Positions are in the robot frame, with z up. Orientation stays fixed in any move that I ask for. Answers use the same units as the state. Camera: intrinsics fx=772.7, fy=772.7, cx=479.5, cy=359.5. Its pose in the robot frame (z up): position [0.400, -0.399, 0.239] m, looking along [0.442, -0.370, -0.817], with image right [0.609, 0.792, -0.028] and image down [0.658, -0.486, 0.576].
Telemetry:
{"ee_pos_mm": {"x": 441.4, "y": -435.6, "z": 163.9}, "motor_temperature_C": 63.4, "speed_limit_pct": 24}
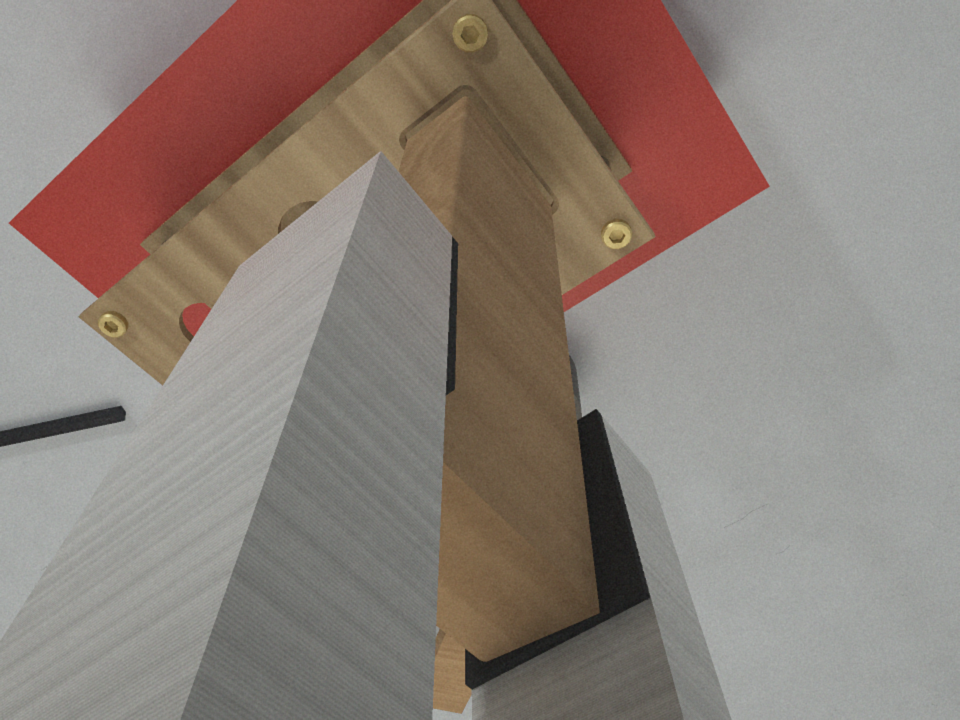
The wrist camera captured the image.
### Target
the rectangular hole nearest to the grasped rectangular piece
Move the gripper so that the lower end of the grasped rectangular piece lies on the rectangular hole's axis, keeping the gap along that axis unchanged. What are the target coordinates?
{"x": 441.5, "y": -435.7, "z": 163.9}

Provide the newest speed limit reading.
24%
